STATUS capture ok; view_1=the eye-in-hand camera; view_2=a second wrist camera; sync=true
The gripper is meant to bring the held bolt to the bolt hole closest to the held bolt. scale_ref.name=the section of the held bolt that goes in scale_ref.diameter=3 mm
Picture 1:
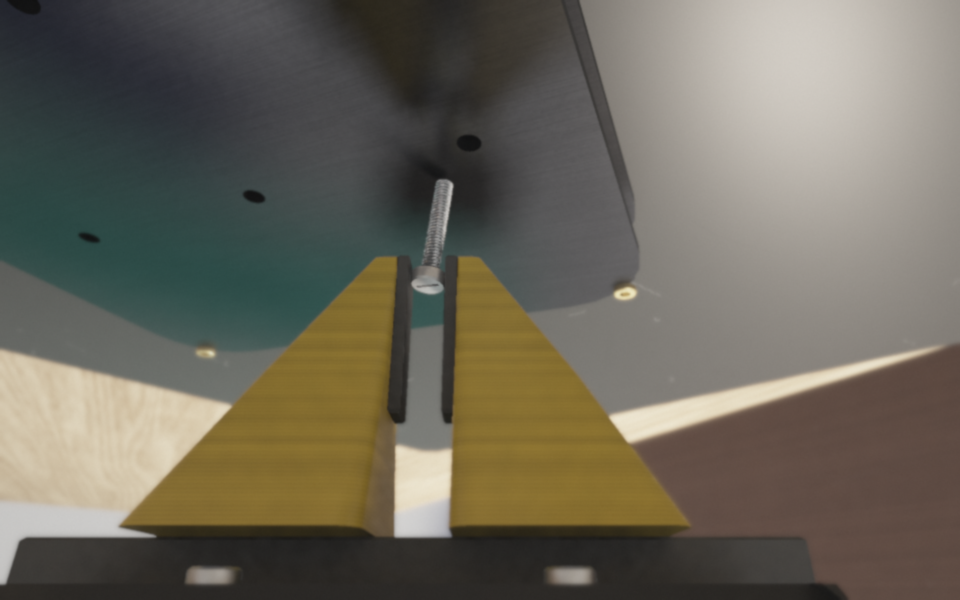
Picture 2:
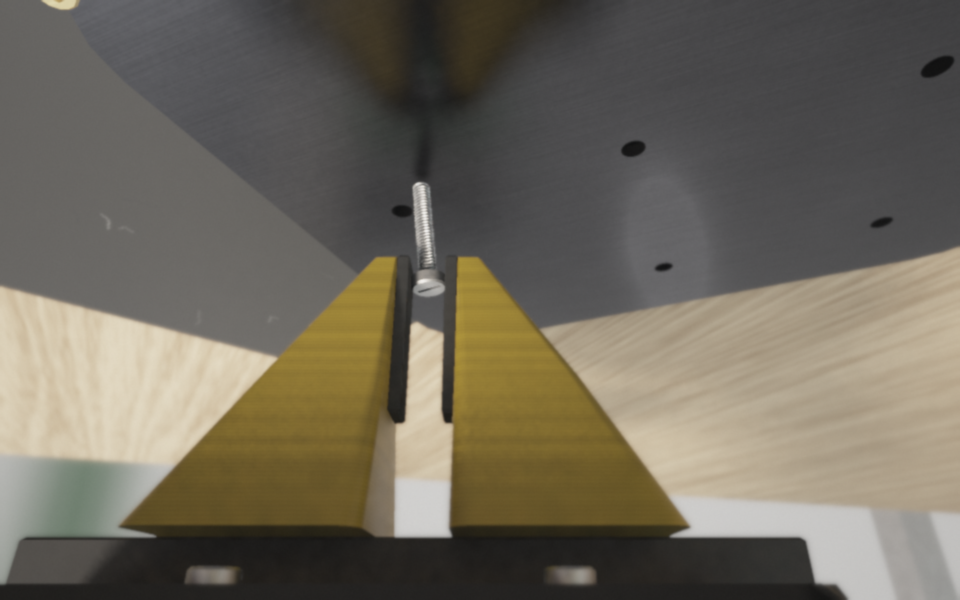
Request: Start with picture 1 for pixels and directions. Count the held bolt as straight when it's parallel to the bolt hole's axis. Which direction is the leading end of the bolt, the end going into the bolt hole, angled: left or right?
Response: right

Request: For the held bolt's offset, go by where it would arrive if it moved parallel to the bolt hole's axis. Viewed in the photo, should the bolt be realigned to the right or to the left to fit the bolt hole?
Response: Right

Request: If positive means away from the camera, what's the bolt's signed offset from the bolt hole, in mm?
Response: +9.3 mm

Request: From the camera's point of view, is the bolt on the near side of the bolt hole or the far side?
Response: The far side.
